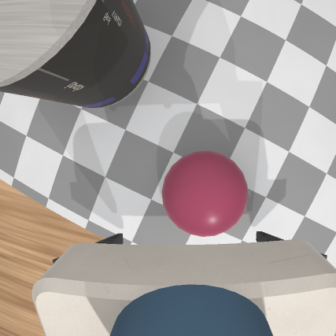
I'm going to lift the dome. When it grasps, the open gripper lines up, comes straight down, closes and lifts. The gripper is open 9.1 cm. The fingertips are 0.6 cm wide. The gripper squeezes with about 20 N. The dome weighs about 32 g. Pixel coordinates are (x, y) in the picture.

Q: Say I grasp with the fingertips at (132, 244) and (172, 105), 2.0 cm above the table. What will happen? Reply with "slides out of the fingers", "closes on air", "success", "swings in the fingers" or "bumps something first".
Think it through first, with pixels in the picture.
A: Way in: clear.
Between the pads: nothing. They close 1.2 cm to the side of it.
Answer: closes on air
